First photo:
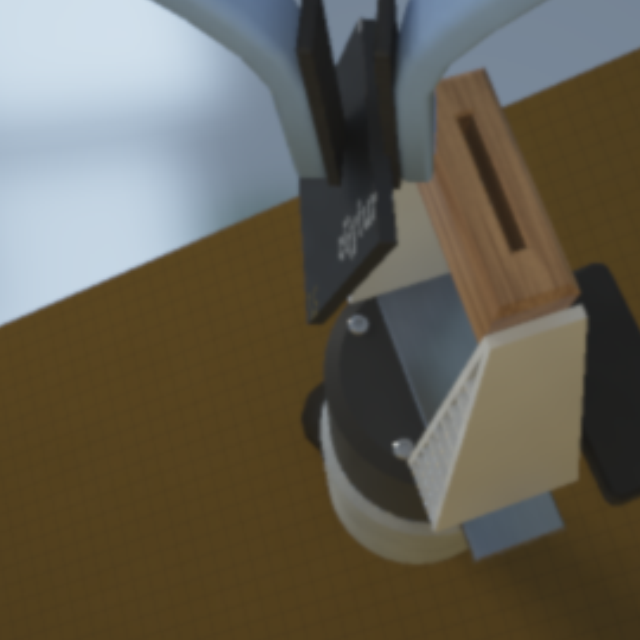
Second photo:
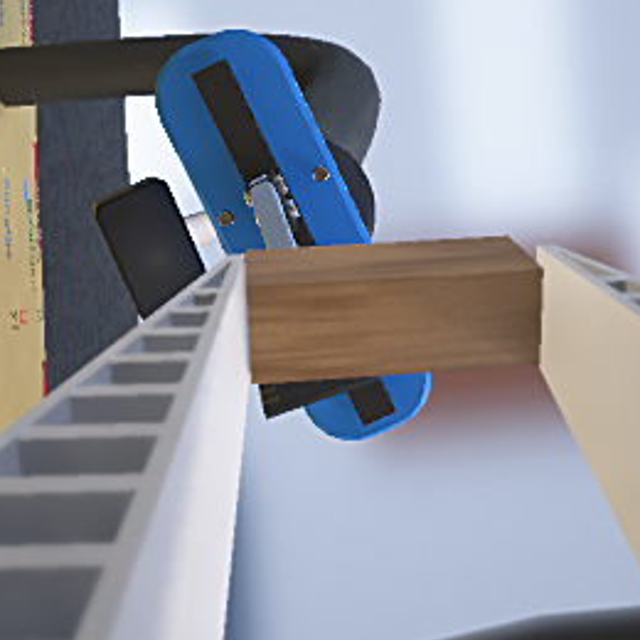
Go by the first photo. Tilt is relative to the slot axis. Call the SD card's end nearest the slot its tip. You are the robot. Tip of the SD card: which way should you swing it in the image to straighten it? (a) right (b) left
a
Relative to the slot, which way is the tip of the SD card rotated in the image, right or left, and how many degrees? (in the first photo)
Left, 14.1 degrees
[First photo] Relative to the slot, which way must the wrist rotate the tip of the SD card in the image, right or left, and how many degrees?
Right, 14.1 degrees
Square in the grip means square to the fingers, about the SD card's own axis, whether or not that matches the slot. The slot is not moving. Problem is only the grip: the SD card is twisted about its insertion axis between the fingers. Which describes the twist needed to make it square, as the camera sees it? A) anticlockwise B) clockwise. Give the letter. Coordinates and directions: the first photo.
B
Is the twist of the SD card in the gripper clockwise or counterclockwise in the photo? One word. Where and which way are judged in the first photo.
counterclockwise
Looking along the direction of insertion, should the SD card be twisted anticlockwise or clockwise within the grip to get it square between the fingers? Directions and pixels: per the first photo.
clockwise
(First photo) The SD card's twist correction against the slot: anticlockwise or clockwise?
The twist correction is anticlockwise.
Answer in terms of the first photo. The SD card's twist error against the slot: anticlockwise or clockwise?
The twist error is clockwise.
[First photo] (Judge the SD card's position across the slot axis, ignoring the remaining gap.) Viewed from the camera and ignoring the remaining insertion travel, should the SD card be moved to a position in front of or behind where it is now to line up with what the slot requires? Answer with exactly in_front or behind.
behind
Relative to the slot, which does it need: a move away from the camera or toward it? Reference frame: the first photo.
away
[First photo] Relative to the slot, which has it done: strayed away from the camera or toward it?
toward
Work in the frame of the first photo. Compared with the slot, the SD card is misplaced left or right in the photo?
Left
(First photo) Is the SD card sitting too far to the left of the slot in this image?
Yes
